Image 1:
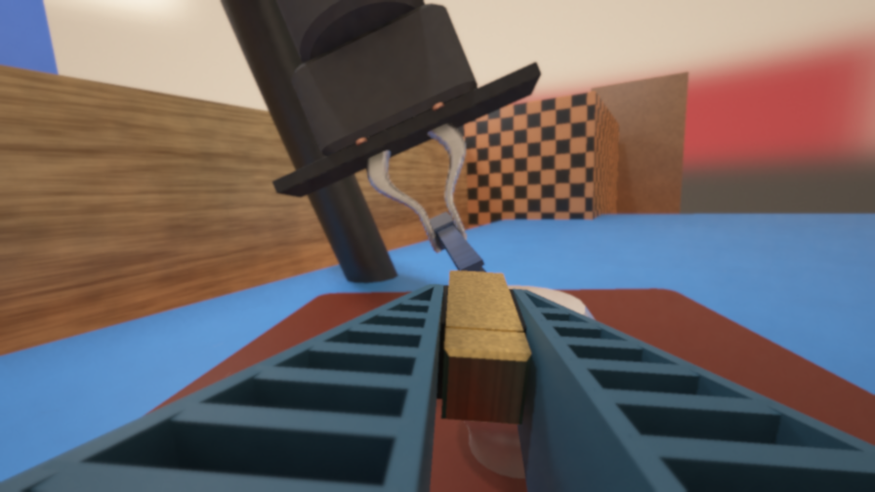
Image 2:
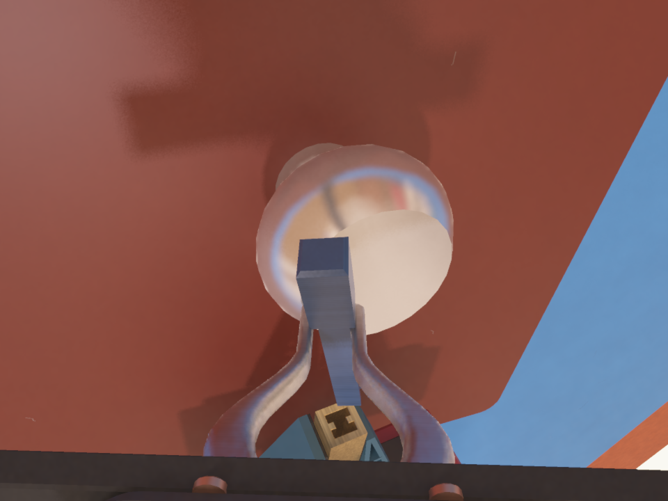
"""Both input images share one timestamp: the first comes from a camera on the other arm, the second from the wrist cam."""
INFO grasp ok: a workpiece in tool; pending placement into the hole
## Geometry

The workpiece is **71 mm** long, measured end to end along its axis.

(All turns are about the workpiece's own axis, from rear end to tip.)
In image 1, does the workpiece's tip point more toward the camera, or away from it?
toward
